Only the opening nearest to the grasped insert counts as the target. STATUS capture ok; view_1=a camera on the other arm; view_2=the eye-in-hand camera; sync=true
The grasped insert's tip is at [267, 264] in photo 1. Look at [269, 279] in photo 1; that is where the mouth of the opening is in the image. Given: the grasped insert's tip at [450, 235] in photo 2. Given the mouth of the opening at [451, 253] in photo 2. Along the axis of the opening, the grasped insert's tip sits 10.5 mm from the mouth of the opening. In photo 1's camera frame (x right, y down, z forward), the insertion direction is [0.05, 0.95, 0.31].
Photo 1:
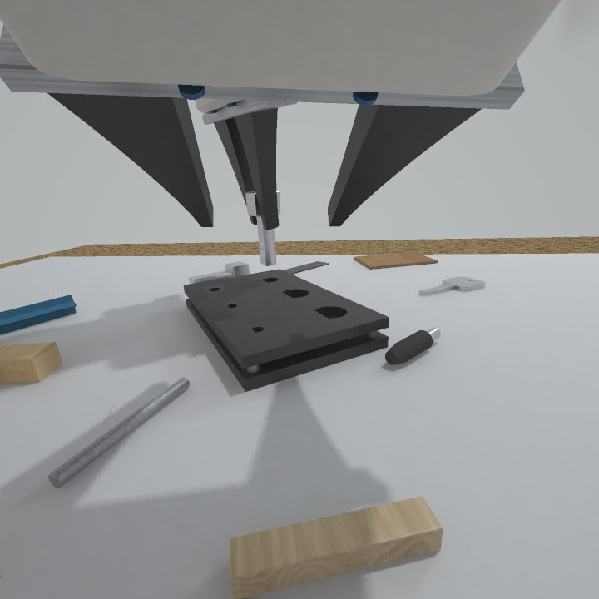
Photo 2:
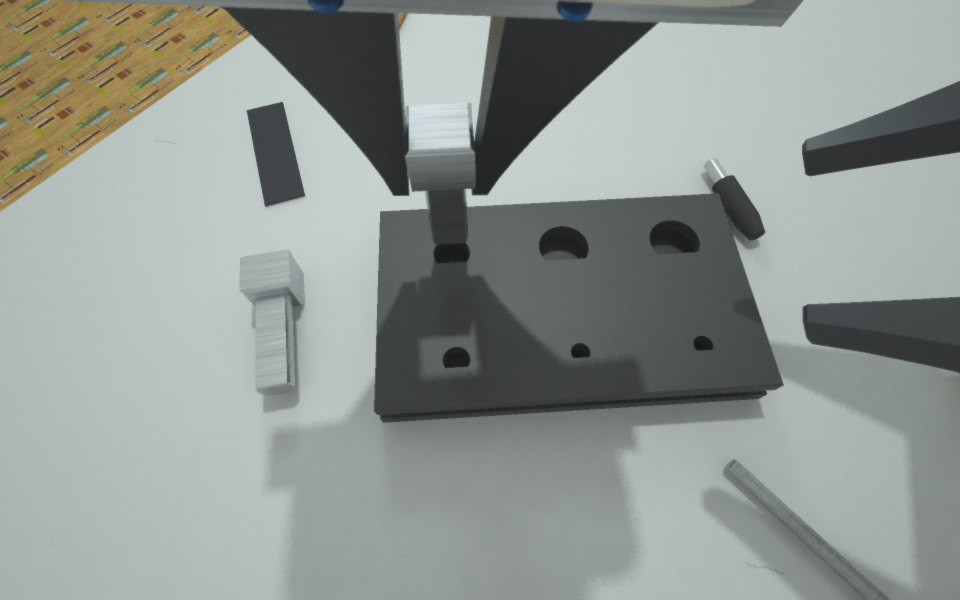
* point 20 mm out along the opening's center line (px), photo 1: [266, 249]
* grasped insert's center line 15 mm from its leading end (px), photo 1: [266, 241]
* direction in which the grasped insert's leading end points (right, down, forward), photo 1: [0.05, 0.95, 0.31]
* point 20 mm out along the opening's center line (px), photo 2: [448, 217]
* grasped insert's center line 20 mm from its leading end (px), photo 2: [446, 195]
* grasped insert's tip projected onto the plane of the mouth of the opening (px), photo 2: [451, 253]
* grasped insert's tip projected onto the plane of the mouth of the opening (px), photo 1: [269, 279]
